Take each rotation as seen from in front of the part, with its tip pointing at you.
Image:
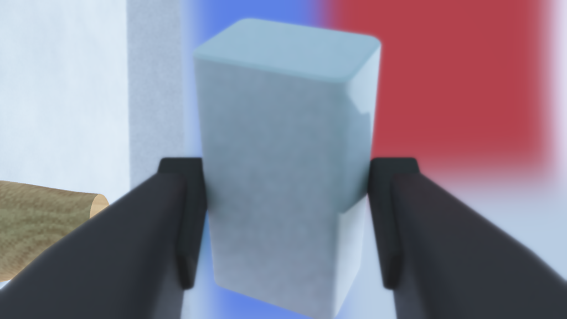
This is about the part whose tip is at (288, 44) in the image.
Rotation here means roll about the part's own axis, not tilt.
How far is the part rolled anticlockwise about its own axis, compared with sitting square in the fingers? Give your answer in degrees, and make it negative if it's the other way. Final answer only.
-24
